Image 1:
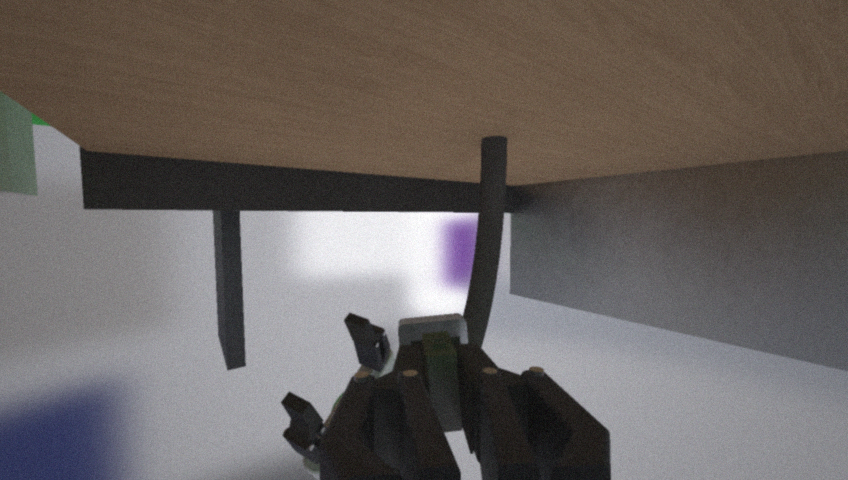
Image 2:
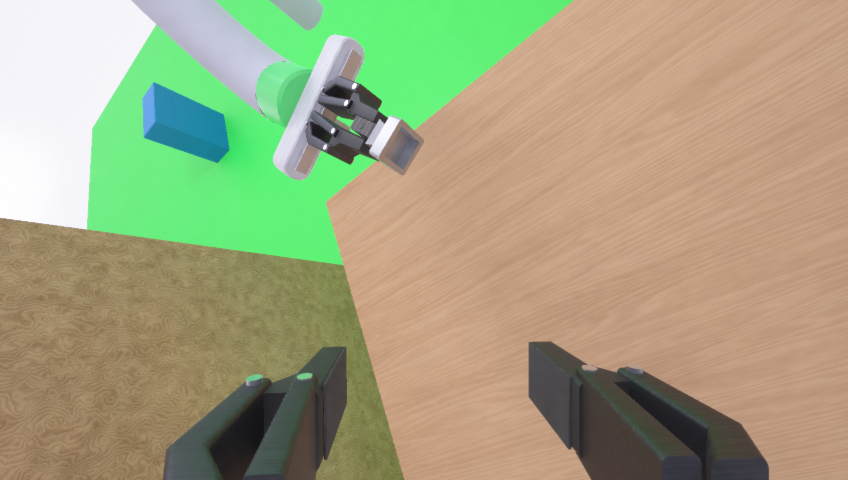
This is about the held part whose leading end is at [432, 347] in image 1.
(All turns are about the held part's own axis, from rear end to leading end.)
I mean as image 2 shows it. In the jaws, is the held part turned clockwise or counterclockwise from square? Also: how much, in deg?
4° clockwise

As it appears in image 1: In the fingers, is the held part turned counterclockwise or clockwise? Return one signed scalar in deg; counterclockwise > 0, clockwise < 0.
4

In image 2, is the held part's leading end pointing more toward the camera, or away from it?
toward

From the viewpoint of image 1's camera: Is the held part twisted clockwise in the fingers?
no
